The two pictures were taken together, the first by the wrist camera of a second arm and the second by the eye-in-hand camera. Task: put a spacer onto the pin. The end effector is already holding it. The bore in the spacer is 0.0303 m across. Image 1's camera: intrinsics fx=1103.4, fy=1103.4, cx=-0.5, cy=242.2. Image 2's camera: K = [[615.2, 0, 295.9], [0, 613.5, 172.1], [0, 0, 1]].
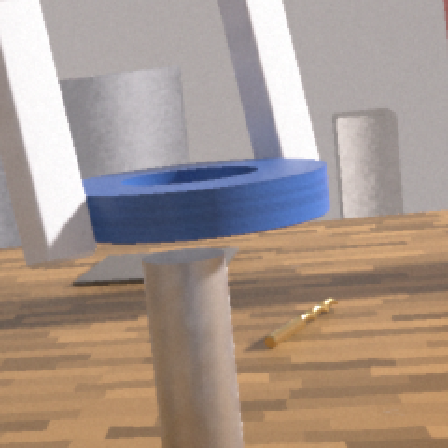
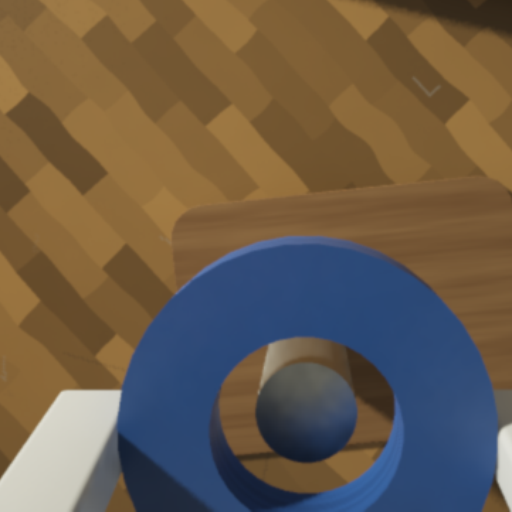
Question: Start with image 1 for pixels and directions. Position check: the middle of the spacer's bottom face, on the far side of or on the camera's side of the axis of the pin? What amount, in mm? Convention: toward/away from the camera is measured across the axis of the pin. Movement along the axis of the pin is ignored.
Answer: 3.5 mm to the camera's side
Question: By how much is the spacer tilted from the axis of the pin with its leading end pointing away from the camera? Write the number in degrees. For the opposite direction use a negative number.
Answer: 0
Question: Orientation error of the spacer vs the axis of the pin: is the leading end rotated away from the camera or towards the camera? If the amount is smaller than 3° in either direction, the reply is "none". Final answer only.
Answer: none
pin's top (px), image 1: [182, 255]
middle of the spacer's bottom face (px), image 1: [193, 220]
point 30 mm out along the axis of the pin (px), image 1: [169, 125]
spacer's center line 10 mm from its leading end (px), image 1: [188, 176]
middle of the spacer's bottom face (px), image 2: [306, 406]
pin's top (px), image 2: [306, 412]
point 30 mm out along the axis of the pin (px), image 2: [305, 503]
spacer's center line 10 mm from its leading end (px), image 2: [306, 432]
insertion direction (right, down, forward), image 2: [0.02, -0.03, 1.00]
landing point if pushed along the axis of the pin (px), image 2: [306, 388]
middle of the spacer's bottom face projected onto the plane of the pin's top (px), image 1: [196, 257]
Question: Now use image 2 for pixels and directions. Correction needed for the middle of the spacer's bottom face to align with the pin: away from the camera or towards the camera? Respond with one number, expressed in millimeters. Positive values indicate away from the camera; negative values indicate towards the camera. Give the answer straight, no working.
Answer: 4.7
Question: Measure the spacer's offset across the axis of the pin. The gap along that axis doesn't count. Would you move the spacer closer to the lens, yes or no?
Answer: No
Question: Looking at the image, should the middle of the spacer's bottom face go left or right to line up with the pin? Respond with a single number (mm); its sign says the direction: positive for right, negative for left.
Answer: -0.1
